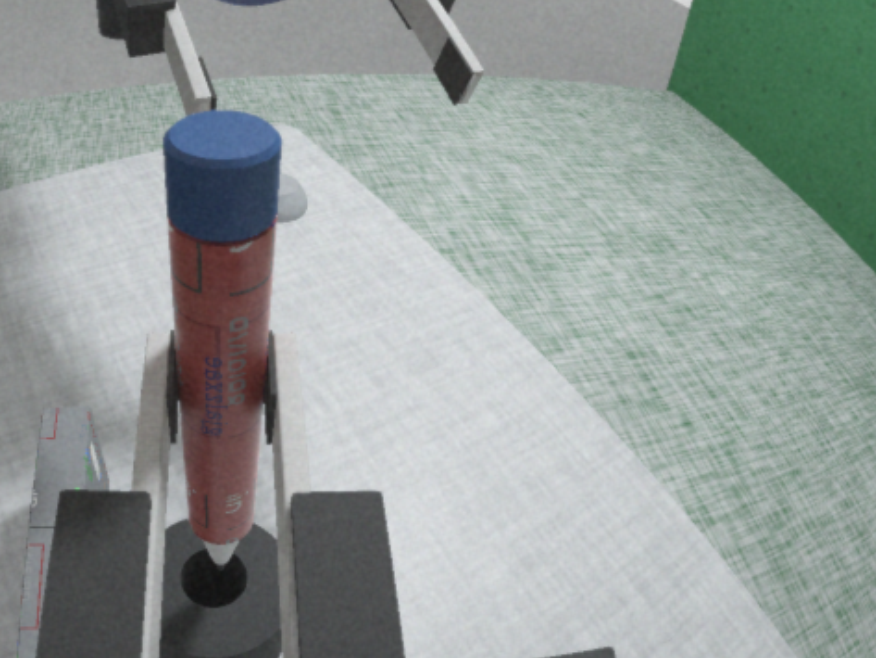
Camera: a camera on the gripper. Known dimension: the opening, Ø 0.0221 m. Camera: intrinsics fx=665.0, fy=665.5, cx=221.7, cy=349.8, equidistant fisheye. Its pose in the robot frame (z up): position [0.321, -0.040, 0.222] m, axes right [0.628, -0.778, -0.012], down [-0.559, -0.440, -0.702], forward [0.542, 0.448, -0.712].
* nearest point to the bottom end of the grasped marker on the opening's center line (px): (213, 565)
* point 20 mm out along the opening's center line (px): (212, 549)
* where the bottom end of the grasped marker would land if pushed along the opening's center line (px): (221, 579)
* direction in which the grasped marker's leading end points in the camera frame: [0.00, 0.69, 0.73]
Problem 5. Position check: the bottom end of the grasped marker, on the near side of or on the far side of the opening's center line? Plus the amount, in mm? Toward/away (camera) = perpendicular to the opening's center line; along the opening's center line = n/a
1.0 mm to the near side
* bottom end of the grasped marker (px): (220, 568)
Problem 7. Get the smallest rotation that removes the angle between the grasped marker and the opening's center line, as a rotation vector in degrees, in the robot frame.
[-1, 0, 0]
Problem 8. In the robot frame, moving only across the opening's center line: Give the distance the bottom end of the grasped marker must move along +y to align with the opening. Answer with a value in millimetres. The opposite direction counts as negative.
2.5
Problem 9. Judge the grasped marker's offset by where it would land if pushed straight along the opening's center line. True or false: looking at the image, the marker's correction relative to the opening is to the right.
False
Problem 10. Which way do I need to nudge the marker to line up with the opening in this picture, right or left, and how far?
Left, 2.4 mm
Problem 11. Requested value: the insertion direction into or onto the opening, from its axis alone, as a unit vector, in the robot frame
[0.00, 0.00, -1.00]
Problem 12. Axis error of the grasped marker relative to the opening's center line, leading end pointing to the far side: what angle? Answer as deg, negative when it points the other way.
1
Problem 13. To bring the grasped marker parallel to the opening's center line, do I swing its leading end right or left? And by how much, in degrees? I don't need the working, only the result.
1° right
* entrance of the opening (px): (213, 577)
